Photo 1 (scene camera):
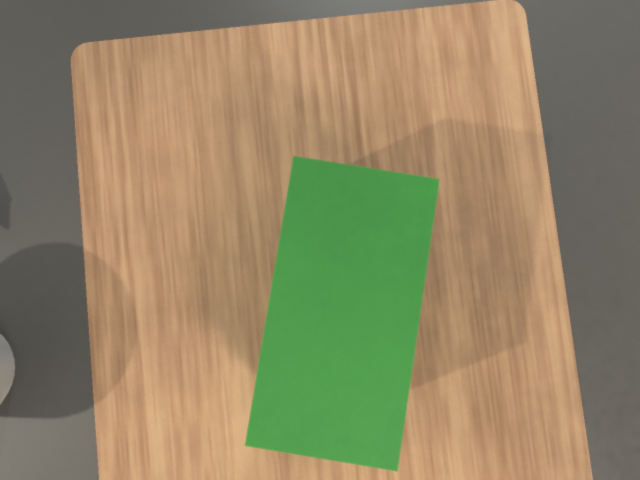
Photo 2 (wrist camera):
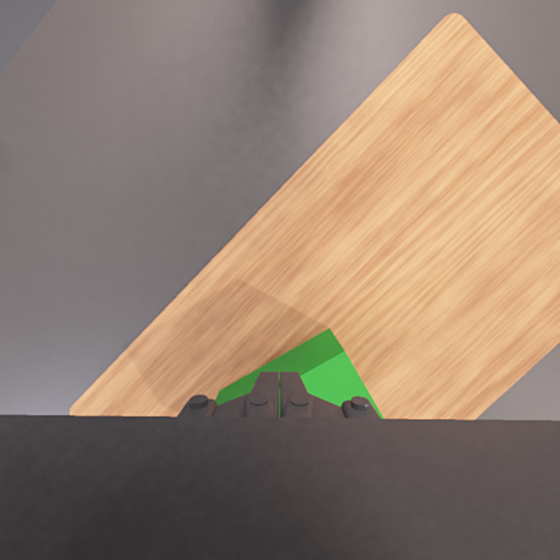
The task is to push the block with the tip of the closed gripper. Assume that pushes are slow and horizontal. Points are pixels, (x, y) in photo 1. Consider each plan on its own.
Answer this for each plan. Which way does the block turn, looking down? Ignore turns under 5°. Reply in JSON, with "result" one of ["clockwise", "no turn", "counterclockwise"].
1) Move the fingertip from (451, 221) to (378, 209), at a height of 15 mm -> {"result": "counterclockwise"}
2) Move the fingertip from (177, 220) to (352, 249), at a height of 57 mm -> {"result": "clockwise"}
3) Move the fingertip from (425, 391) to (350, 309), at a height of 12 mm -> {"result": "clockwise"}
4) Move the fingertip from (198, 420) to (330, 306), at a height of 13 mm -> {"result": "counterclockwise"}
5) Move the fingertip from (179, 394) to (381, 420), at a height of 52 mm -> {"result": "counterclockwise"}
